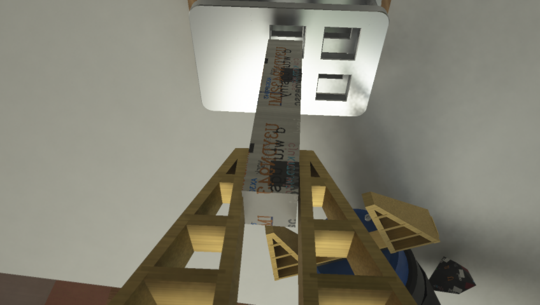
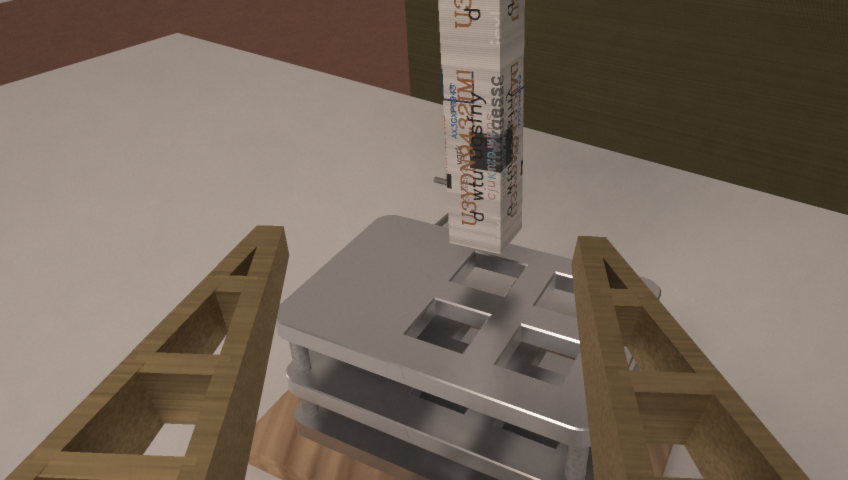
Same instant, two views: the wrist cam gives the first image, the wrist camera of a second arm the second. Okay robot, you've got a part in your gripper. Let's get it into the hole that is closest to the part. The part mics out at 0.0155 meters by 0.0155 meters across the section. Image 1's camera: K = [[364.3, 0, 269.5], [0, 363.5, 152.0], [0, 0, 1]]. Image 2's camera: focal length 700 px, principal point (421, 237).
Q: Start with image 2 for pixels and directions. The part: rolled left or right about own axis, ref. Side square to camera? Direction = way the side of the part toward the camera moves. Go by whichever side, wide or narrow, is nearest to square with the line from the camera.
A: left
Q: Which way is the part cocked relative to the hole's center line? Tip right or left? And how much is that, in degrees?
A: 1 degree right
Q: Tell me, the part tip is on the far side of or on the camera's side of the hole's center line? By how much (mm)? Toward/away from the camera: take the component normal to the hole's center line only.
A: 1 mm to the far side
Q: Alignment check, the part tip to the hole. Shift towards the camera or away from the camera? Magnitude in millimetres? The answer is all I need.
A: 1 mm towards
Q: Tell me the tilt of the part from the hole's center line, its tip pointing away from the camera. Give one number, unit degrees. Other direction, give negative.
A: -3
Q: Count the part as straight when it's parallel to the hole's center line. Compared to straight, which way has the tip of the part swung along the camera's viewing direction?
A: Toward the camera
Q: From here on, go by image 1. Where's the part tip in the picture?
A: (284, 55)
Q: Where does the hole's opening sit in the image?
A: (287, 42)
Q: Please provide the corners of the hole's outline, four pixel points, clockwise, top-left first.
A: (270, 25), (305, 26), (302, 58), (269, 56)
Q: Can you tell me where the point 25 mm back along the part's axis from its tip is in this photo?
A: (281, 85)
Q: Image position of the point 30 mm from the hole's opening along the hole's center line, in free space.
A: (286, 77)
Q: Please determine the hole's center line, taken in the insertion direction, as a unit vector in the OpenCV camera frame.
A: [0.04, -0.72, 0.70]
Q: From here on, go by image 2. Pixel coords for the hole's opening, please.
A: (488, 272)
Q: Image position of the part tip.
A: (486, 235)
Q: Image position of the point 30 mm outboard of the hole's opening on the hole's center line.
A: (489, 182)
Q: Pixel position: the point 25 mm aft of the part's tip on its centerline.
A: (484, 154)
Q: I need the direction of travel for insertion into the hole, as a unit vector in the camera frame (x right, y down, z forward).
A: [0.05, 0.84, 0.54]
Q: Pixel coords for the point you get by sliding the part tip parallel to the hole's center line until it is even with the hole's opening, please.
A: (486, 271)
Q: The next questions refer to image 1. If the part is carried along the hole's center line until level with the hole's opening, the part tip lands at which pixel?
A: (285, 41)
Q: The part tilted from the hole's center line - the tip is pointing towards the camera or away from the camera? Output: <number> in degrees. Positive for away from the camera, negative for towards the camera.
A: 2
